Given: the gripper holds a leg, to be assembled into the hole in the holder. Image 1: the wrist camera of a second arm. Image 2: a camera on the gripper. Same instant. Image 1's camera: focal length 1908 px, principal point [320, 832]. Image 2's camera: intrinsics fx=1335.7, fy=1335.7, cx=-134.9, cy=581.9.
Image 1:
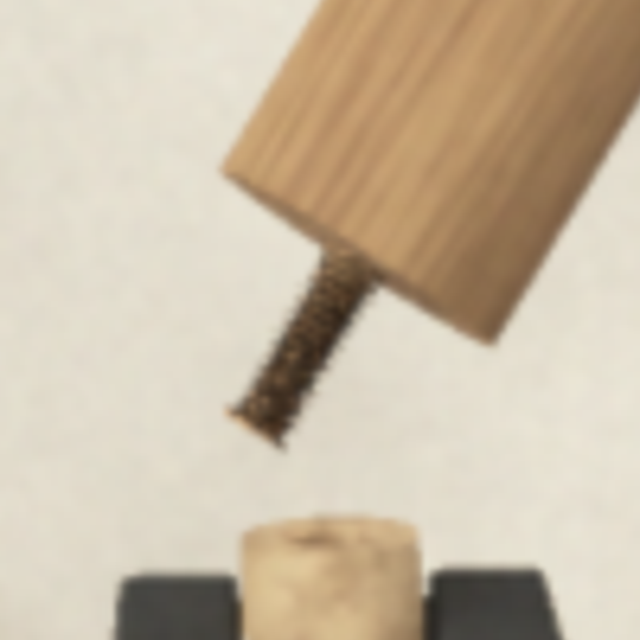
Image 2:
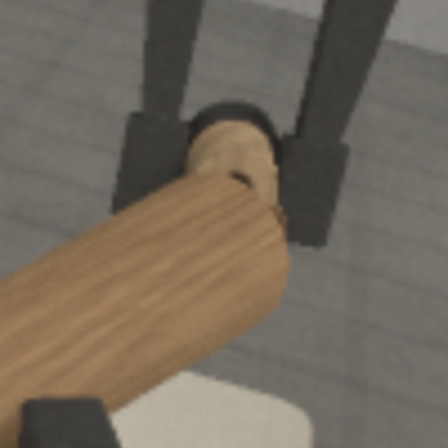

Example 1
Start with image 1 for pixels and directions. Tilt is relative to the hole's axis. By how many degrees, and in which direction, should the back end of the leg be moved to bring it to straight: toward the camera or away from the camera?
8°, toward the camera

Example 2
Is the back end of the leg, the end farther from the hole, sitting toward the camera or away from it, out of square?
Away from it

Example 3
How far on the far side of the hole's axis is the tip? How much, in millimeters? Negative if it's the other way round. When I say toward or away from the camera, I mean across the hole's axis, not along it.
+0.6

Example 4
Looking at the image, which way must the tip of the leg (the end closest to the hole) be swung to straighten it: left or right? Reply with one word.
right

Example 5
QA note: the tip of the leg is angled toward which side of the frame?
Left

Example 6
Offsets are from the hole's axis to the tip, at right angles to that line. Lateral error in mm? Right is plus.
-5.5 mm
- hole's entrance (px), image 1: [329, 535]
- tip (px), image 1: [254, 433]
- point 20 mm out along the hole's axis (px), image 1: [320, 270]
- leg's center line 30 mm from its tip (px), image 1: [464, 81]
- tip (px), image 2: [269, 222]
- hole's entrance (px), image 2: [232, 195]
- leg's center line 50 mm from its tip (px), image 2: [67, 341]
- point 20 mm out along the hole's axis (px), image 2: [237, 241]
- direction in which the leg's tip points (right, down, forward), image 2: [0.71, -0.47, 0.53]
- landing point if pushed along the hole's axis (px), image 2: [266, 204]
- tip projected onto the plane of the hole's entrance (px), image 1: [259, 536]
